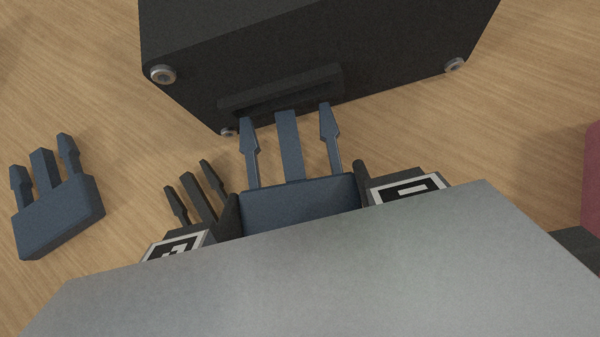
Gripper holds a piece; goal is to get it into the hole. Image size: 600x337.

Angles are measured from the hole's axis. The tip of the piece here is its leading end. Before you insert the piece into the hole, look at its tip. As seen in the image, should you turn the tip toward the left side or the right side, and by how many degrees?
The left side, 3 degrees
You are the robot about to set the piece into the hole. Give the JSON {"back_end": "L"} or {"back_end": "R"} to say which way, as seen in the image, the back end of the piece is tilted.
{"back_end": "L"}
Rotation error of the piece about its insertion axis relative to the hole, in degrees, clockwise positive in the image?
+8
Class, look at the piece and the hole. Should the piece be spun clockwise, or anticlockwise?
anticlockwise
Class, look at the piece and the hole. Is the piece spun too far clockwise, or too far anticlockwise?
clockwise
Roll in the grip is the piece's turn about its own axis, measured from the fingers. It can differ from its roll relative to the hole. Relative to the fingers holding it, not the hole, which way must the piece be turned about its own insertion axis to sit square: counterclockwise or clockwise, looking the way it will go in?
Counterclockwise
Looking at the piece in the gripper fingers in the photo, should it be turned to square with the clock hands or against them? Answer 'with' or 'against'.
against
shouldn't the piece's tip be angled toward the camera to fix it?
no
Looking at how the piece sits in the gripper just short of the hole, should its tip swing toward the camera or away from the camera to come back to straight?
Its tip should swing 5° away from the camera.
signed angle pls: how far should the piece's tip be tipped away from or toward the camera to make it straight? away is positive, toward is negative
+5°
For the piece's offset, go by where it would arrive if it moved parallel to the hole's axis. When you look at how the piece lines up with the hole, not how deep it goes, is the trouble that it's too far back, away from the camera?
Yes
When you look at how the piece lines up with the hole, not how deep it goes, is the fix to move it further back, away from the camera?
No
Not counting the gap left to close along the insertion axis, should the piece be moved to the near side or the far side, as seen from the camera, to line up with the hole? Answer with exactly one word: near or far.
near
